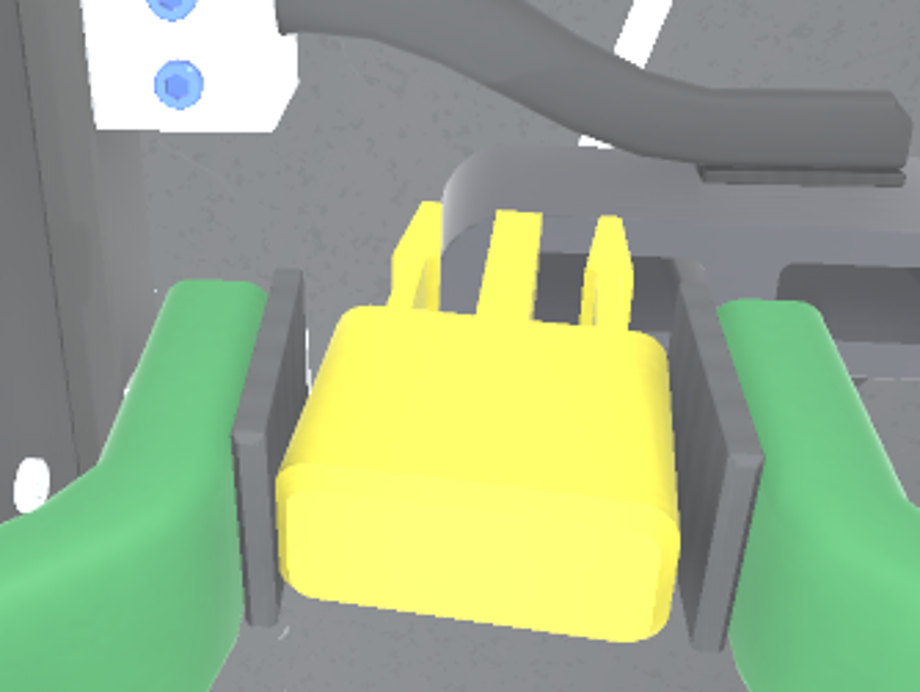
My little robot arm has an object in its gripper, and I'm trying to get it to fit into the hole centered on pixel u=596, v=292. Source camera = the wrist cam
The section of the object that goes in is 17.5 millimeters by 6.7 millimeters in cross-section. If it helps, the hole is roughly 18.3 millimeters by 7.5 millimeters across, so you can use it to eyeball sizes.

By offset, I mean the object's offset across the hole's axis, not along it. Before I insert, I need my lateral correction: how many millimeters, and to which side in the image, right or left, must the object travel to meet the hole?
6.0 mm, right

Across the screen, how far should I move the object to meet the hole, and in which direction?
6.0 mm to the right

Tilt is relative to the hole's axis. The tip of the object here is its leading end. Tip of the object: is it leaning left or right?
Right.

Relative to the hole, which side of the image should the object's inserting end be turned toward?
Left

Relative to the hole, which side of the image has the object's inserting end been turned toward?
Right

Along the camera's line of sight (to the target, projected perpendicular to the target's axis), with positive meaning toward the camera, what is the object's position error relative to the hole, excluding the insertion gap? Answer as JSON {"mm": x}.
{"mm": 9.5}

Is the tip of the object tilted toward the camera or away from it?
toward
